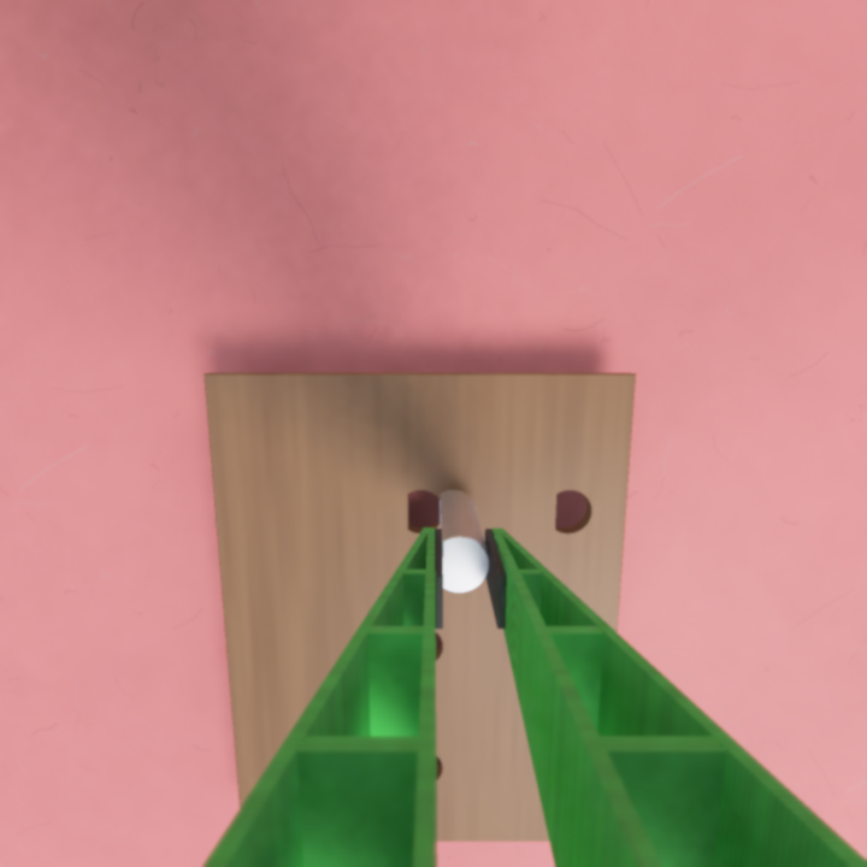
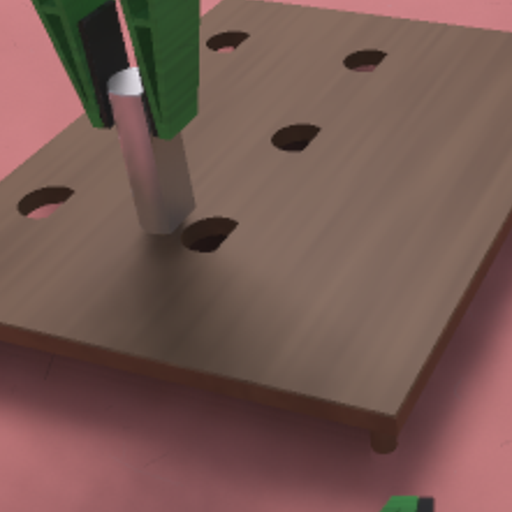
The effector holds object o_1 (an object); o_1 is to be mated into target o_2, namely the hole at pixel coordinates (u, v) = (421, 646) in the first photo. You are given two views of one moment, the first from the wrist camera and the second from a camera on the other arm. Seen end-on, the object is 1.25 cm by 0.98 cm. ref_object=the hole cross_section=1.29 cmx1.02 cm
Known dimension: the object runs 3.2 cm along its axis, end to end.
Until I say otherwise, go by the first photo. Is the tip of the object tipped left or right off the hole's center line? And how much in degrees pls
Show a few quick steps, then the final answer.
Tip at (453, 511)
30 mm back along its center line: (458, 559)
If it were straight, that would be at (458, 558)
The difference has a component of 0.1 px left
At about 4.75 px/mm, that's 0.1 / 4.75 = 0.0 mm
Its rear end leans asin(0.0 / 30) = 0° that way
Answer: 0°
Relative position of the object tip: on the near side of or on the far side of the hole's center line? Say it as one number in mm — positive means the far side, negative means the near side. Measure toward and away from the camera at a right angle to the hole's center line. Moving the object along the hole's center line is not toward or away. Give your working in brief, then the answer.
The first photo: tip at (453, 511), hole at (421, 646)
The second photo: tip at (169, 218), hole at (298, 137)
Let g be the gap along the axis, d the offset away from the first photo's camera, and s the offset to the right in the first photo
s ≈ 9.5 mm
In the first photo it looks -33.9 mm out along the axis: 0.56 g + 0.83 d - 0.05 s = -33.9
In the second photo it looks -13.6 mm out along the axis: 0.87 g + 0.44 d + 0.24 s = -13.6
Solving: g = 3.2 mm, d = -42.4 mm
Answer: -42.4
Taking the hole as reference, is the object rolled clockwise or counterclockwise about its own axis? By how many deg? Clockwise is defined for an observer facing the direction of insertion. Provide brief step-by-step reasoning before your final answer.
Across its tip, its midline runs from (435, 511) to (471, 511)
Matched to the hole, that would run from (435, 511) to (471, 511)
So it's rolled about 0°
Answer: 0°
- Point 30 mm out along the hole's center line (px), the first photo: (418, 725)
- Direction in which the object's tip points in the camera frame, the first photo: [0.00, -0.18, 0.98]
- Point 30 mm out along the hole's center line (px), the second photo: (282, 20)
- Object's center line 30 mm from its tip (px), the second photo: (141, 91)
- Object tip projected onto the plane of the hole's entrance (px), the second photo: (171, 230)
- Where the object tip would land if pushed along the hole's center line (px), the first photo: (452, 507)
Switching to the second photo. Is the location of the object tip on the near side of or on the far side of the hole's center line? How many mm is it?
Near side, 30.6 mm
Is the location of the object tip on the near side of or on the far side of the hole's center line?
Near side
